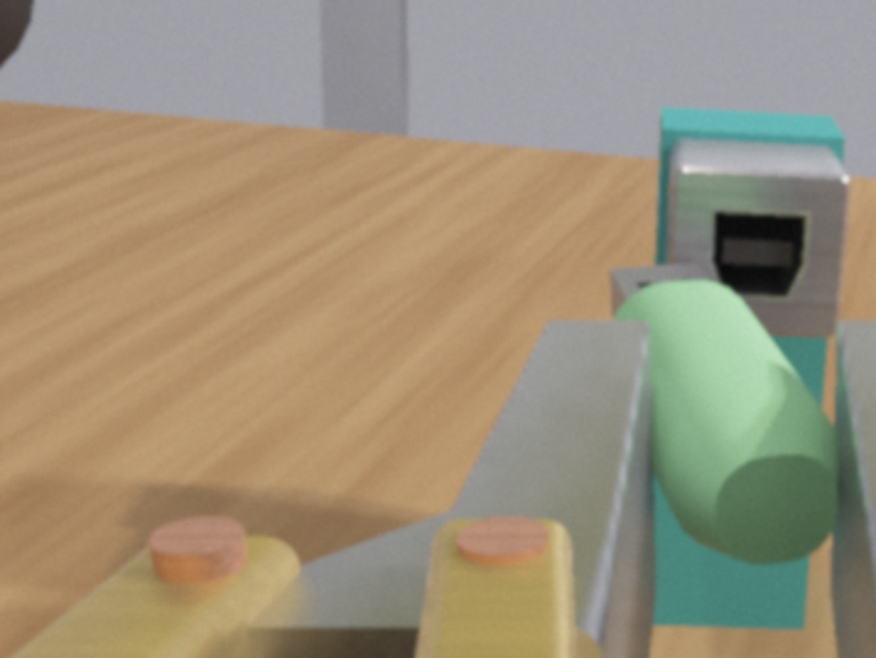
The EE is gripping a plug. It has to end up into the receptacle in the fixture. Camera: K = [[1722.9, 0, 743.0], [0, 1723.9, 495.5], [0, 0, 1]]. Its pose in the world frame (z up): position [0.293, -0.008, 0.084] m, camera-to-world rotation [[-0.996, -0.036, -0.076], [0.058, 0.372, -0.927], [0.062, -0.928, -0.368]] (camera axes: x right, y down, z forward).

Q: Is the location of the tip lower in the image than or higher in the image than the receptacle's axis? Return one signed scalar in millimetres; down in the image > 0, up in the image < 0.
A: 3.8
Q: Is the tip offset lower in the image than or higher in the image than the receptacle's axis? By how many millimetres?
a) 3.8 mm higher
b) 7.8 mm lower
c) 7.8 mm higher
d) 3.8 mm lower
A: d
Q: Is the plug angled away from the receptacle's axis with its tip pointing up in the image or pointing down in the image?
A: Up
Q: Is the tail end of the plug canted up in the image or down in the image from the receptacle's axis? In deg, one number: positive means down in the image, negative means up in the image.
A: 2.9
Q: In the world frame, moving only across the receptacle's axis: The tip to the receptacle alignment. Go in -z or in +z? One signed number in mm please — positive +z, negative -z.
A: 4.4
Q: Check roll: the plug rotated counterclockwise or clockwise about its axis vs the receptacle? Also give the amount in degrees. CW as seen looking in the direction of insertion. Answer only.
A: 3.9 degrees counterclockwise
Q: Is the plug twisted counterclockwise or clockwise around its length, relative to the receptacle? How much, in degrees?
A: 3.9 degrees counterclockwise
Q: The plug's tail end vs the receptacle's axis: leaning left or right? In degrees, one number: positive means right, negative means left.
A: 10.1
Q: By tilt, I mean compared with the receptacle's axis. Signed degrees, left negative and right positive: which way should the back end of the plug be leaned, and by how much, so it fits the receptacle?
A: -10.1°
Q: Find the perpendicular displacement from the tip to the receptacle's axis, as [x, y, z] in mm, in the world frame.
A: [-9.5, 0.0, 4.4]
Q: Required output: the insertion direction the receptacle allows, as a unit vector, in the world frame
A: [0.00, -1.00, 0.00]
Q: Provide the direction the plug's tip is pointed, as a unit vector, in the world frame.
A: [0.18, -0.98, 0.04]
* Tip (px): (653, 303)
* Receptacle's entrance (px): (758, 254)
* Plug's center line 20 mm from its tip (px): (698, 379)
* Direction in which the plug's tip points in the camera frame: [-0.23, -0.41, 0.88]
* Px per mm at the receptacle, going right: 10.8
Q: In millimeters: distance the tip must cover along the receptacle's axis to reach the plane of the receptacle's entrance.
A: Hard to tell when looking along the axis: probably 0 to 17 mm. A look from the side would settle it.
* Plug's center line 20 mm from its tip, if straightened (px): (655, 369)
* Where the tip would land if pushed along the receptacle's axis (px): (653, 296)
